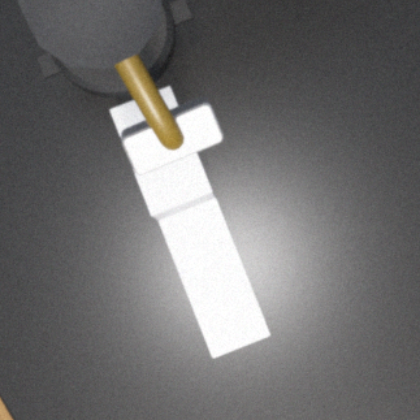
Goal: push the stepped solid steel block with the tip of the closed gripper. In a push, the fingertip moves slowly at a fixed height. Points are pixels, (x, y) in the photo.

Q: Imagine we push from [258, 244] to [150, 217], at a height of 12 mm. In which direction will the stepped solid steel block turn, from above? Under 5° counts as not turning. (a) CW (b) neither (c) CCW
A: a

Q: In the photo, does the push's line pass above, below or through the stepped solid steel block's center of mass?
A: Below it

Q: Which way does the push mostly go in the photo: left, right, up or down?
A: left
